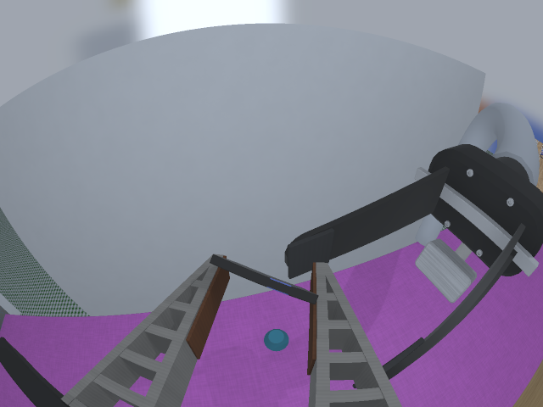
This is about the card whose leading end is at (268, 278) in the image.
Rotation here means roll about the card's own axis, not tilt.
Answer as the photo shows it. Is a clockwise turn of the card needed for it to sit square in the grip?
No
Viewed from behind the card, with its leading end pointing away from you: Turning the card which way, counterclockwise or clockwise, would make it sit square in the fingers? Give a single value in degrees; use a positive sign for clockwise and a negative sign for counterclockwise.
-17
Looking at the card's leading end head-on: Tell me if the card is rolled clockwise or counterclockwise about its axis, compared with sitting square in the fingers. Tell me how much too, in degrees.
Counterclockwise, 17°
